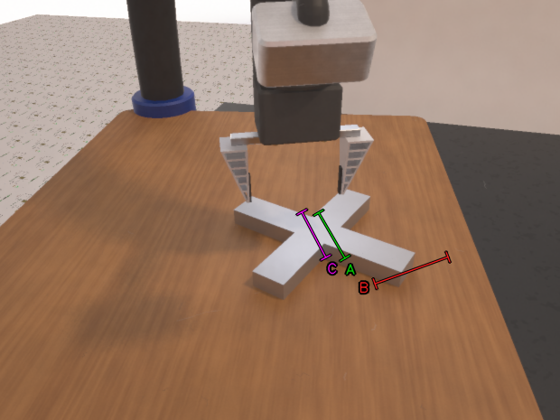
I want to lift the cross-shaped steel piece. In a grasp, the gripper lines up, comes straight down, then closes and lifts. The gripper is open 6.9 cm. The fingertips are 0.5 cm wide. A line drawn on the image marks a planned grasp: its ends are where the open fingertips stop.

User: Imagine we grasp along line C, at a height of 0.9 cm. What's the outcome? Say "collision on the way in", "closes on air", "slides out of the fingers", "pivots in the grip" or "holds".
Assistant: holds
